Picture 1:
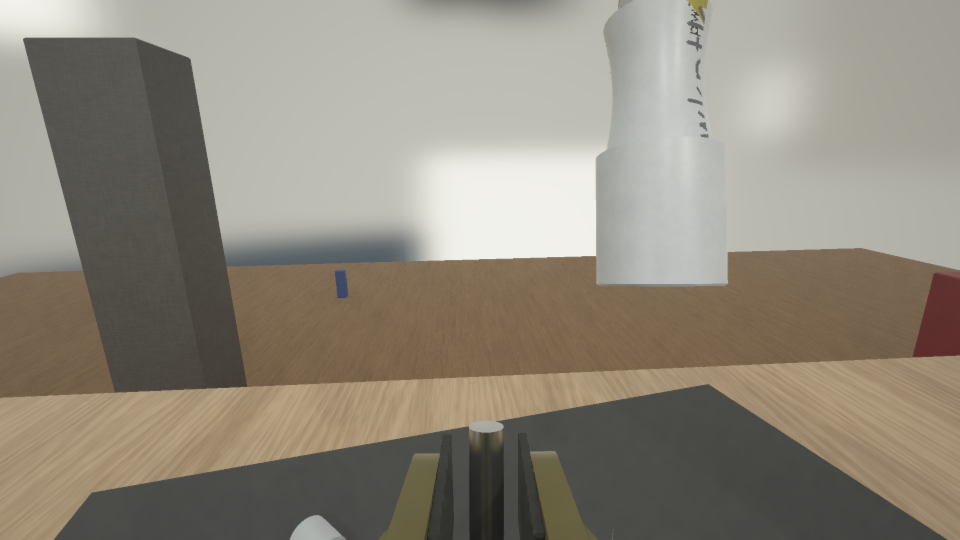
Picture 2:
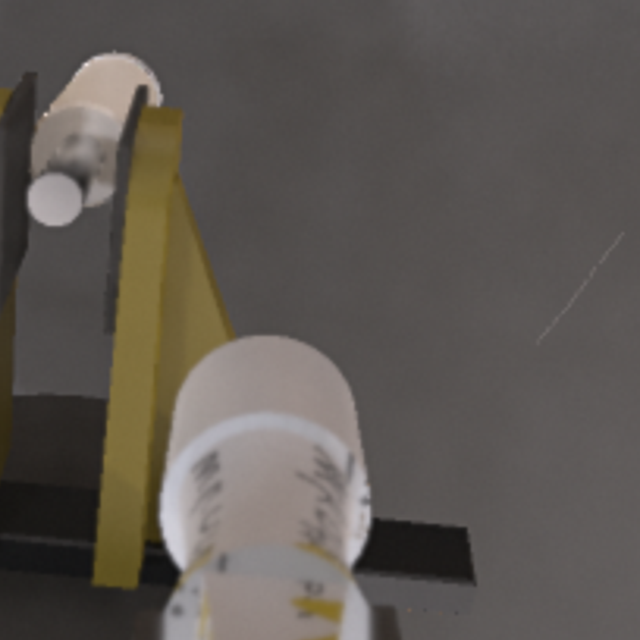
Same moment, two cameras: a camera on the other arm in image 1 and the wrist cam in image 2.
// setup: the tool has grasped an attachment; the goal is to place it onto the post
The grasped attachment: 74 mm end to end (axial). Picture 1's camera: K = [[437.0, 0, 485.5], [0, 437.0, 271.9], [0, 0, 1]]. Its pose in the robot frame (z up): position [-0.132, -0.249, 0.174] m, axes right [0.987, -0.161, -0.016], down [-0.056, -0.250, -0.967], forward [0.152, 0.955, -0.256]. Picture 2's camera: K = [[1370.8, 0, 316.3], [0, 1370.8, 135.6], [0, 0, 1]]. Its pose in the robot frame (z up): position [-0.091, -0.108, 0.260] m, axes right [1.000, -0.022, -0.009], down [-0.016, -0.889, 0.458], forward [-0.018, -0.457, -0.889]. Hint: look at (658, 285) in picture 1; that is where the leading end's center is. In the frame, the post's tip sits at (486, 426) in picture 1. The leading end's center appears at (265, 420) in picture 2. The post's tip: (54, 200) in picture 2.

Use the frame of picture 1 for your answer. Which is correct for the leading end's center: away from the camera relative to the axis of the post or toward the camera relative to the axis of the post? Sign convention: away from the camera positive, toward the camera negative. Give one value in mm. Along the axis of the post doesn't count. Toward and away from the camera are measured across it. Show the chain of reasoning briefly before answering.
Picture 1: leading end at (658, 285), post at (486, 426)
Picture 2: leading end at (265, 420), post at (54, 200)
Let g be the gap along the axis, d the offset away from picture 1's camera, and s the offset to the right in picture 1
s ≈ 26.9 mm
In picture 1 it looks 19.1 mm out along the axis: 0.95 g + 0.31 d - 0.06 s = 19.1
In picture 2 it looks 8.4 mm out along the axis: 0.28 g - 0.93 d - 0.23 s = 8.4
Solving: g = 24.5 mm, d = -8.3 mm
=> -8.3
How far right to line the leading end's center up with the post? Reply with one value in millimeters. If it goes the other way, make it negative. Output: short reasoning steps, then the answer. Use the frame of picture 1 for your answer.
Leading end at (658, 285), post at (486, 426)
Gap along the axis ≈ 24.4 mm
Pushed straight on, it lands at (660, 455)
Its miss has a component of 173.0 px right
Scale that way ≈ 6.44 px/mm
Offset = 173.0 / 6.44 = 26.9 mm
=> -26.9
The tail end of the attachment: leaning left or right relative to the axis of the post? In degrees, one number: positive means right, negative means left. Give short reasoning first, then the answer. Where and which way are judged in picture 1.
Leading end at (658, 285)
30 mm back along its center line: (656, 79)
If it were straight, that would be at (656, 79)
The difference has a component of 0.0 px left
At about 7.25 px/mm, that's 0.0 / 7.25 = 0.0 mm
Its tail end leans asin(0.0 / 30) = 0° that way
=> 0
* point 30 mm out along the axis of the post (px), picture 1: (485, 252)
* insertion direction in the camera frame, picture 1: [0.00, 1.00, -0.02]
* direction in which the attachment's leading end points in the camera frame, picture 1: [0.00, 1.00, -0.02]
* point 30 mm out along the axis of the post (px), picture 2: (5, 282)
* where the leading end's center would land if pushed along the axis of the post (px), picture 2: (264, 333)
